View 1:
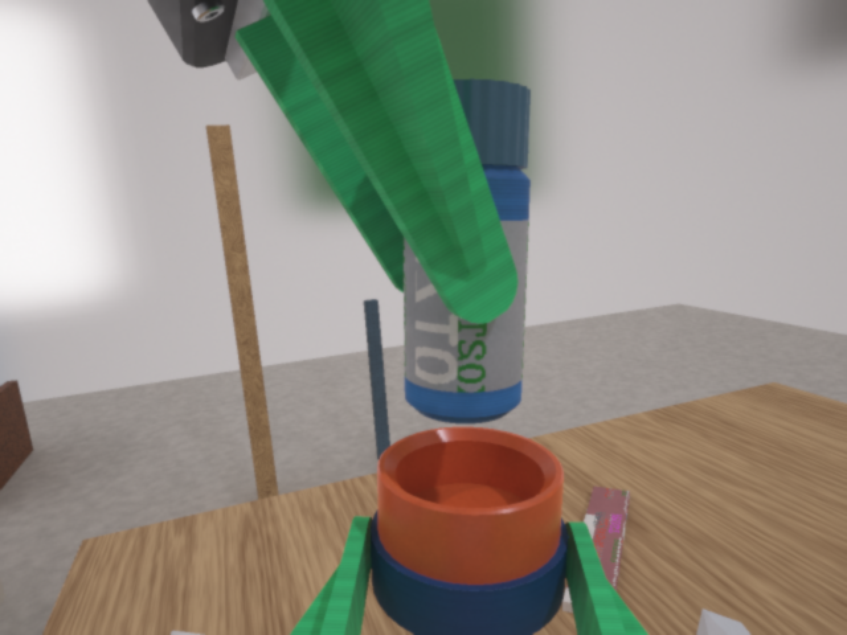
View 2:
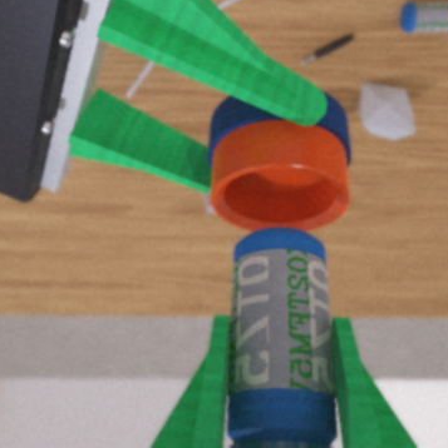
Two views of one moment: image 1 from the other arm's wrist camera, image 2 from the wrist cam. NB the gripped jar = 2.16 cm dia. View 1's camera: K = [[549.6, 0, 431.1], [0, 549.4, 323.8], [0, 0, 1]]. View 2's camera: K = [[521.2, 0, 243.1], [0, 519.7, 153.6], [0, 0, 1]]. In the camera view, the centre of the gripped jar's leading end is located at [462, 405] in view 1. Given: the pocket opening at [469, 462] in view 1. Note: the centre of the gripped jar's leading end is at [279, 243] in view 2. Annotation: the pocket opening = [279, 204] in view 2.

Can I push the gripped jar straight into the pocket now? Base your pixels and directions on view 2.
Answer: Yes. It's lined up and straight, so slide it straight in.
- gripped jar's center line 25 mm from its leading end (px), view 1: [464, 272]
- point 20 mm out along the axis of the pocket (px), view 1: [471, 362]
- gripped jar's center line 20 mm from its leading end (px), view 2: [280, 328]
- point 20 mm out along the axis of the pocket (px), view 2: [280, 279]
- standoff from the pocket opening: 11.9 mm
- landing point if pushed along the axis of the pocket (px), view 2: [278, 200]
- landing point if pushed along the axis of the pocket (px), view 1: [461, 464]
